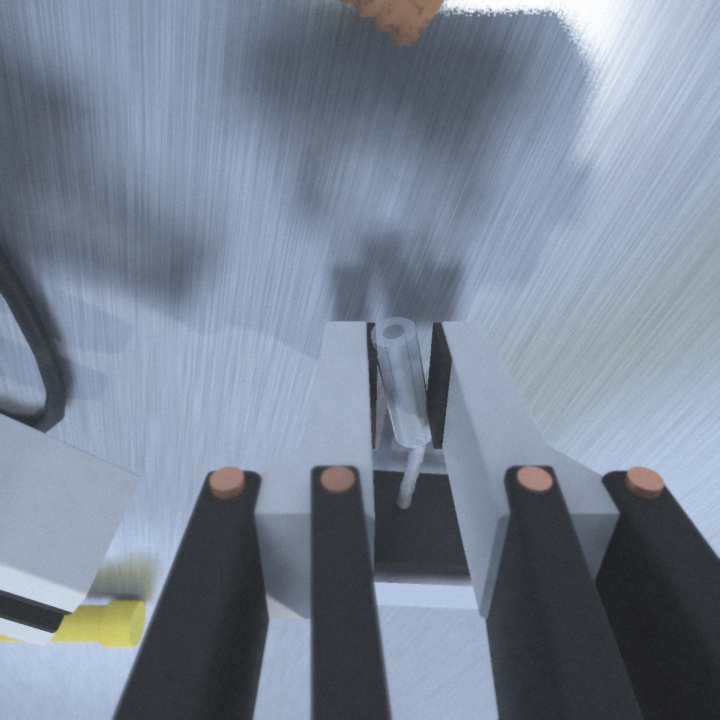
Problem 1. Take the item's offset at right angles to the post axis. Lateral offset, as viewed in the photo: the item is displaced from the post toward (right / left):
Left

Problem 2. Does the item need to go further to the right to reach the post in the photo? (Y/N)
Y

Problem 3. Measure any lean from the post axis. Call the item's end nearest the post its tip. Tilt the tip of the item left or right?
Left

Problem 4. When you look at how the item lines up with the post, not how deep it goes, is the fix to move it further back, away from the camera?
Yes

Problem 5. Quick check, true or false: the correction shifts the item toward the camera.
False

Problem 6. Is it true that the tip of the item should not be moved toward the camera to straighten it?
No

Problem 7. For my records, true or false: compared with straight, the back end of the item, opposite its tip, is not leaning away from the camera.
True
